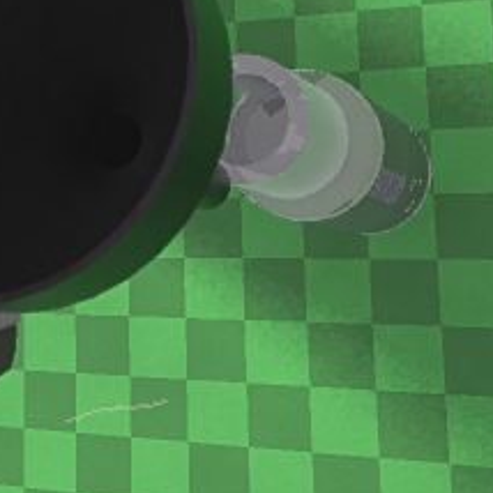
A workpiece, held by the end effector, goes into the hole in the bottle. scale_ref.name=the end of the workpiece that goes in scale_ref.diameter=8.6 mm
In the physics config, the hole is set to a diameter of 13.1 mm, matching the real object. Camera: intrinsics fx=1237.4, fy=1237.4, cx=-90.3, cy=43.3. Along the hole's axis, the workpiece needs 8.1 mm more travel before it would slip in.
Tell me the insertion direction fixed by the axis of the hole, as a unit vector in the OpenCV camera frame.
[0.51, 0.17, 0.84]

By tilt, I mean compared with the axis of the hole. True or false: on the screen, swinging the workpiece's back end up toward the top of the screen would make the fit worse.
True

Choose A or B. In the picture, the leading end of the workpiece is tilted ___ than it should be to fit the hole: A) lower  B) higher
A

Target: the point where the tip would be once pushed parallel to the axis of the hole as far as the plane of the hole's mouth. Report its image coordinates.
x=223, y=189

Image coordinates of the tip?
x=205, y=184

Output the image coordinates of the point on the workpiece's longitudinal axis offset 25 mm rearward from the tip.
x=142, y=154

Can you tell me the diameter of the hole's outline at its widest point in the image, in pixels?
93 px

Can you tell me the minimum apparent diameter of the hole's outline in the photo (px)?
91 px

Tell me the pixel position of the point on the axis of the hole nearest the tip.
x=224, y=111

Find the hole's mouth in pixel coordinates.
x=241, y=119
